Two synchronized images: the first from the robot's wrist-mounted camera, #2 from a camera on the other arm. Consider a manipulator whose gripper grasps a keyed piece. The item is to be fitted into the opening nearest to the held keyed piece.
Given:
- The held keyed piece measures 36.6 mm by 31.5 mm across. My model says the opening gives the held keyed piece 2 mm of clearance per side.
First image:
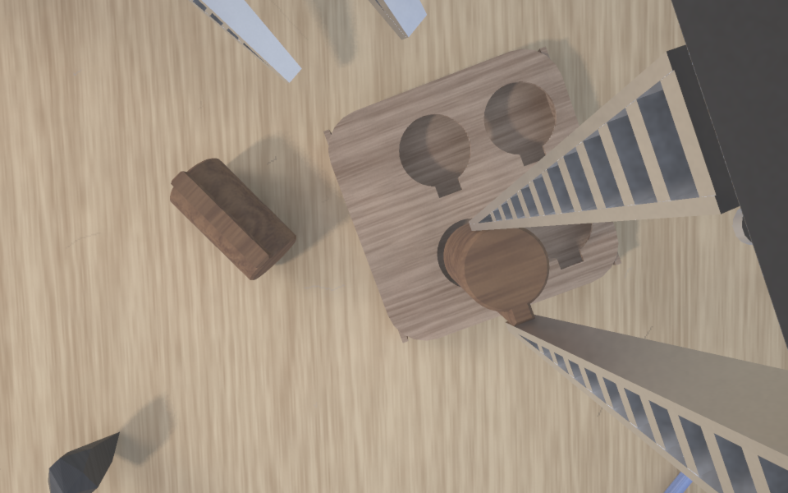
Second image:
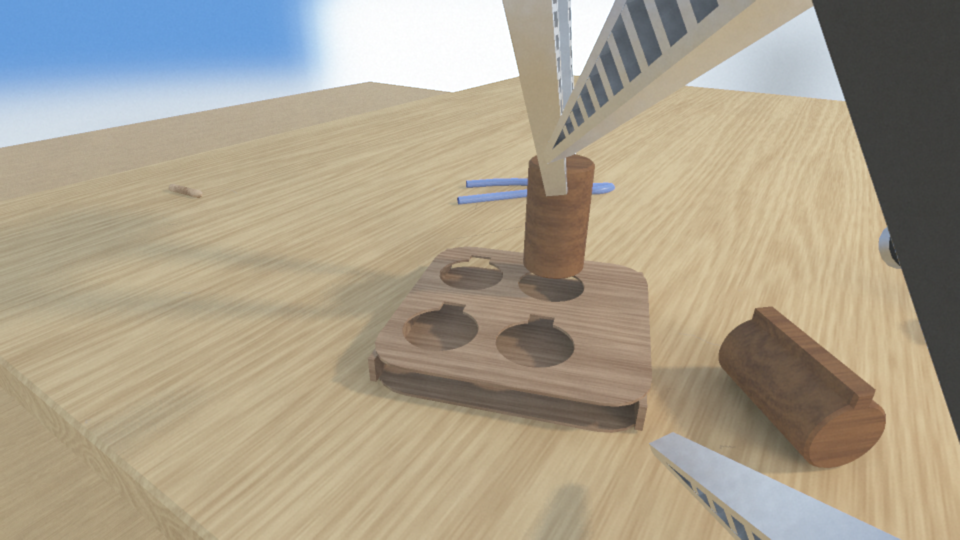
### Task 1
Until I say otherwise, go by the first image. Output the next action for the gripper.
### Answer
It's lined up and straight, so push it straight in.
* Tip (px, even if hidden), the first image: [476, 255]
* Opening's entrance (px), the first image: [472, 253]
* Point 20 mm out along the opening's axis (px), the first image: [480, 257]
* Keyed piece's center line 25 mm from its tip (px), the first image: [487, 260]
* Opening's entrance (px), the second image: [551, 284]
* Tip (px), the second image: [552, 265]
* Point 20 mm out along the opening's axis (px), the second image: [553, 251]
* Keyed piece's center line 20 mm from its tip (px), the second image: [555, 230]
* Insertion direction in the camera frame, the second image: [-0.01, 0.88, 0.47]
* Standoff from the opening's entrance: 12 mm
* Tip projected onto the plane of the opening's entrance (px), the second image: [551, 284]
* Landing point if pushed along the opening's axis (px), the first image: [472, 253]
